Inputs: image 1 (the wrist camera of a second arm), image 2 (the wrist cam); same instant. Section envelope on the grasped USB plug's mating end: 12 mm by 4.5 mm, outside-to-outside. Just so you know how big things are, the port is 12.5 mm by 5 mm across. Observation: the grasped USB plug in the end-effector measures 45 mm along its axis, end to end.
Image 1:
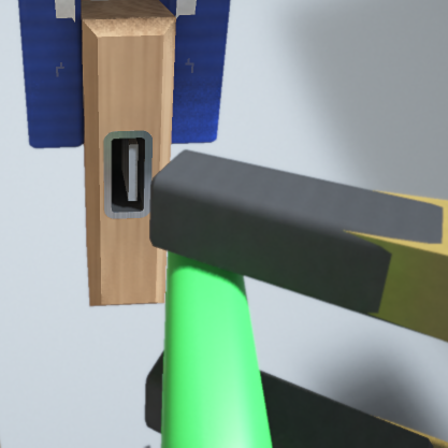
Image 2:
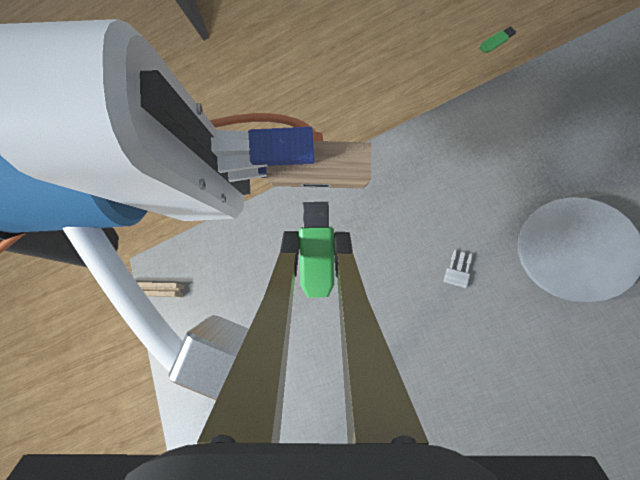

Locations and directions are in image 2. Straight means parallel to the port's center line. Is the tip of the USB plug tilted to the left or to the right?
The tip is tilted to the left.
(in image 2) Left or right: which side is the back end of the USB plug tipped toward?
Right
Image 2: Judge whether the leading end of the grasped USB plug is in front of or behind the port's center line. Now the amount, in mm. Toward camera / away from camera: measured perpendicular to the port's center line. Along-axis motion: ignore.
in front, 8.3 mm
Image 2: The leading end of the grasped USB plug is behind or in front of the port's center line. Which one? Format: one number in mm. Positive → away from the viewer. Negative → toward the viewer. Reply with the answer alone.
-8.3
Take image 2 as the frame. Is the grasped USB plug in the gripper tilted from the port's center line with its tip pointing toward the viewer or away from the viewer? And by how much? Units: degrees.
toward, 11°
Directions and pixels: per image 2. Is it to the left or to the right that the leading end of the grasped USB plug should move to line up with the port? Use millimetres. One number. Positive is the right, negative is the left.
-0.1
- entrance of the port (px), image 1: (127, 175)
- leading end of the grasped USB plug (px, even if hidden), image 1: (195, 206)
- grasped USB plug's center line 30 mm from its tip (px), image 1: (205, 397)
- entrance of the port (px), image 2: (315, 185)
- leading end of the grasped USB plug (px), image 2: (315, 201)
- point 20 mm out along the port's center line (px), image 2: (314, 226)
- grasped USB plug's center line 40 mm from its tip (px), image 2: (317, 285)
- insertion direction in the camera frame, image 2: [0.02, -1.00, 0.05]
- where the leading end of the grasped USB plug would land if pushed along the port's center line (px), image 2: (316, 181)
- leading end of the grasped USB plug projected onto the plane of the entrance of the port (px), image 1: (182, 174)
